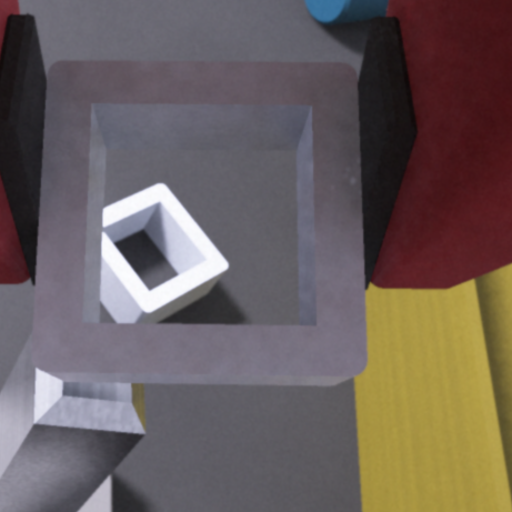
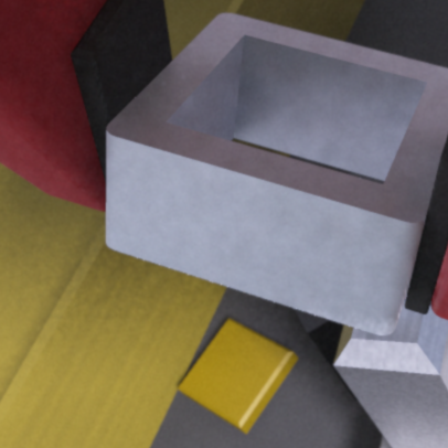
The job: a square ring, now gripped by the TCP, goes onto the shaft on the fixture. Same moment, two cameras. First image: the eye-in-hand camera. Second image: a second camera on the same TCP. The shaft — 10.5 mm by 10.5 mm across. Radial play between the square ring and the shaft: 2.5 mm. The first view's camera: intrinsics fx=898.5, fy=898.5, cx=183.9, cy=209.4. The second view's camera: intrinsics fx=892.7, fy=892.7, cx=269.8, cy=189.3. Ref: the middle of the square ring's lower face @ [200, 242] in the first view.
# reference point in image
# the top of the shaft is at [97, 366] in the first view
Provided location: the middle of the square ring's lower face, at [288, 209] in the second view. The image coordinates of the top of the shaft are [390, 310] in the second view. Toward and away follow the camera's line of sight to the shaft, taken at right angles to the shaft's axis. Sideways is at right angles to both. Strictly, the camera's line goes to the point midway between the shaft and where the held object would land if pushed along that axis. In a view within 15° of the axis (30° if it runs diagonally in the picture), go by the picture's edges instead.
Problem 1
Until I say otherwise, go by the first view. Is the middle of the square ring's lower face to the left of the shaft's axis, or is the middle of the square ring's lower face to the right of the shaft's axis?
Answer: Right
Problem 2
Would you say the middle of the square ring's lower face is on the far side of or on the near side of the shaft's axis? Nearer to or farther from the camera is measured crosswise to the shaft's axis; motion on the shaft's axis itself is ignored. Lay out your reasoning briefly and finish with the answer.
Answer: The first view: lower end at [200, 242], shaft at [97, 366]
The second view: lower end at [288, 209], shaft at [390, 310]
Let g be the gap along the axis, d the offset away from the first view's camera, and s the offset to the right in the first view
s ≈ 1.2 mm
In the first view it looks 12.4 mm out along the axis: 0.52 g + 0.86 d - 0.01 s = 12.4
In the second view it looks 10.9 mm out along the axis: 0.56 g - 0.31 d + 0.77 s = 10.9
Solving: g = 19.3 mm, d = 2.7 mm
=> Far side
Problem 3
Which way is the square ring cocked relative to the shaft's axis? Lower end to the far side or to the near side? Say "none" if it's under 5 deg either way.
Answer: Far side
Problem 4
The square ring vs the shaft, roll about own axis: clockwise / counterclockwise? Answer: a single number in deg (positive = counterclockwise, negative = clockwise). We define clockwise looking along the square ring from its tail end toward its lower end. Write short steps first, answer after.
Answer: Across its lower end, its midline runs from [61, 241] to [339, 244]
Matched to the shaft, that would run from [61, 241] to [339, 243]
So it's rolled about 0°
=> 0
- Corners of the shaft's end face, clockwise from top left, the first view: [63, 330], [130, 339], [131, 403], [62, 395]
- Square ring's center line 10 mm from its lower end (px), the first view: [200, 211]
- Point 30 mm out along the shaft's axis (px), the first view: [226, 174]
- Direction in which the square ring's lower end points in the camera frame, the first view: [0.01, 0.25, 0.97]
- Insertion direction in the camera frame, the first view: [-0.37, 0.57, 0.74]
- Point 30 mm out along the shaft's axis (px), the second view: [273, 100]
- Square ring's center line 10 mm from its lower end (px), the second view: [305, 102]
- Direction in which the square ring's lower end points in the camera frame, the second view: [-0.11, 0.80, 0.58]
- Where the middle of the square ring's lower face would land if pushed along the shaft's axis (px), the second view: [360, 325]
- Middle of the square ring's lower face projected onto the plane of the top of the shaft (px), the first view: [123, 351]
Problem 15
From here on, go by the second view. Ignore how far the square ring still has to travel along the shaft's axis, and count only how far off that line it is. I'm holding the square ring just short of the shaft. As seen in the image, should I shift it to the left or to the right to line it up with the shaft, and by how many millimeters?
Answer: To the right, 3.2 mm
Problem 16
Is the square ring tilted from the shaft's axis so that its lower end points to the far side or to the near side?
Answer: Near side
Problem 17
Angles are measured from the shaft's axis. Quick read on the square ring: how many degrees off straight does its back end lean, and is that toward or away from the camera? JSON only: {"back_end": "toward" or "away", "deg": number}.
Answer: {"back_end": "away", "deg": 3}
